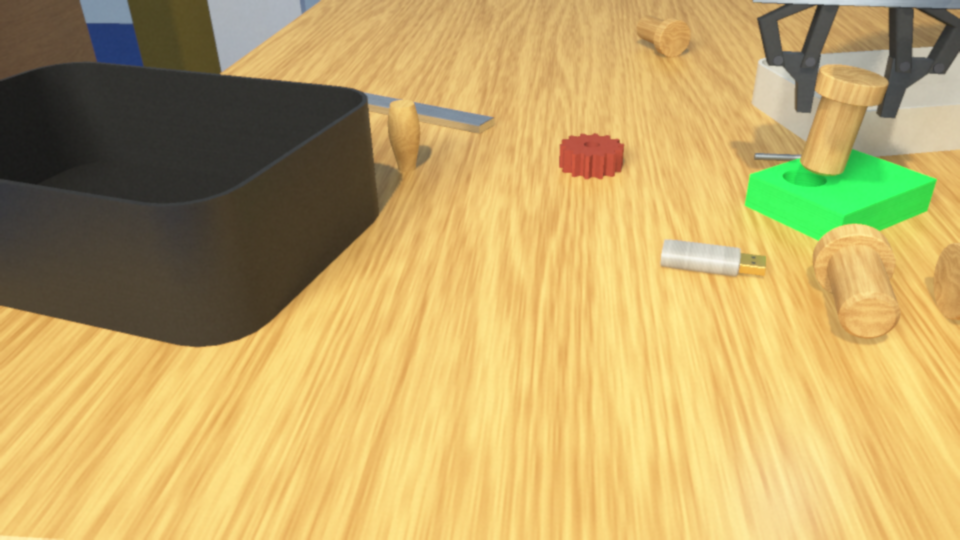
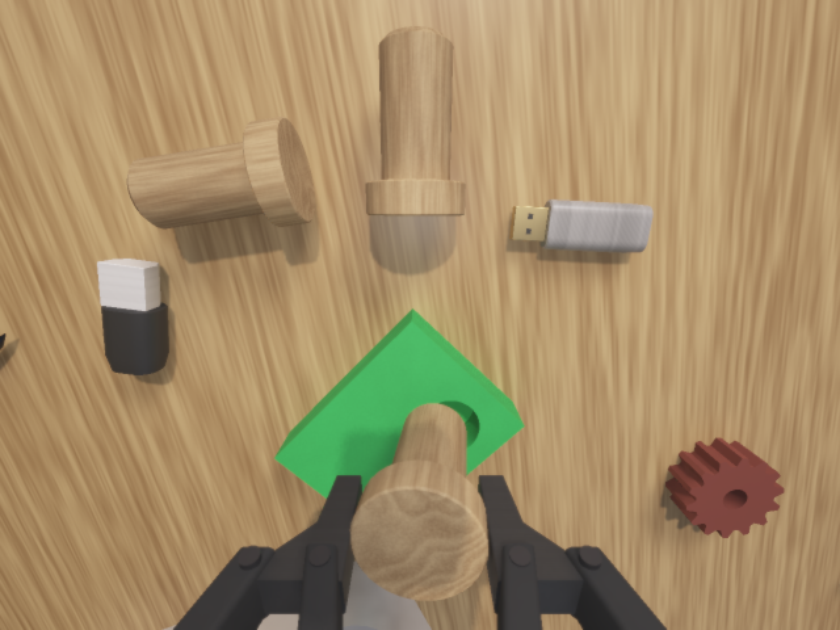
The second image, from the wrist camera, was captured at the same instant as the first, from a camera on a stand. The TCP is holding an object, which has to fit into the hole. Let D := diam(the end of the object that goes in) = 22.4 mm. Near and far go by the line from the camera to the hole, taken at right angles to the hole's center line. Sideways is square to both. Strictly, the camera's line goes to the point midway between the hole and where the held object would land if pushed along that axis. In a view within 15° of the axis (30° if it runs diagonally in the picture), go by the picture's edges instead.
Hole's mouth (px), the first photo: (804, 178)
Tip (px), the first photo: (820, 168)
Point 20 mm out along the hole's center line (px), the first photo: (811, 143)
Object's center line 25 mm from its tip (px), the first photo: (836, 123)
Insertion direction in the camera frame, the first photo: [0.01, 0.86, 0.51]
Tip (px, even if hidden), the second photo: (435, 429)
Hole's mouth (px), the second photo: (450, 427)
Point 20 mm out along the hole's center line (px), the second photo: (454, 460)
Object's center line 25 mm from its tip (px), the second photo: (428, 474)
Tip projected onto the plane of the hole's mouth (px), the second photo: (434, 417)
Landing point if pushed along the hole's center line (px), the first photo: (817, 182)
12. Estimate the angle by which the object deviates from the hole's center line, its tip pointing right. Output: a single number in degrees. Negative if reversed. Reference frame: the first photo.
-7
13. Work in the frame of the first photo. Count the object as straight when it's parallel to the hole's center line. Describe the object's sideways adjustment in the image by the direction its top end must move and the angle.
Left, 7°
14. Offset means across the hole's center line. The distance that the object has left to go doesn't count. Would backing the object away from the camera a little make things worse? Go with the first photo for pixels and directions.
No
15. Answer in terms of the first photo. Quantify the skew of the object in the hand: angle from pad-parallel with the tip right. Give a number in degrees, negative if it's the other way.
-7
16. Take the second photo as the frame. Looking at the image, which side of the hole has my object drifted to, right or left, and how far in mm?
Left, 5.6 mm
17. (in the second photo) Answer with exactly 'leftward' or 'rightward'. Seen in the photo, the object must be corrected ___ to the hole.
rightward
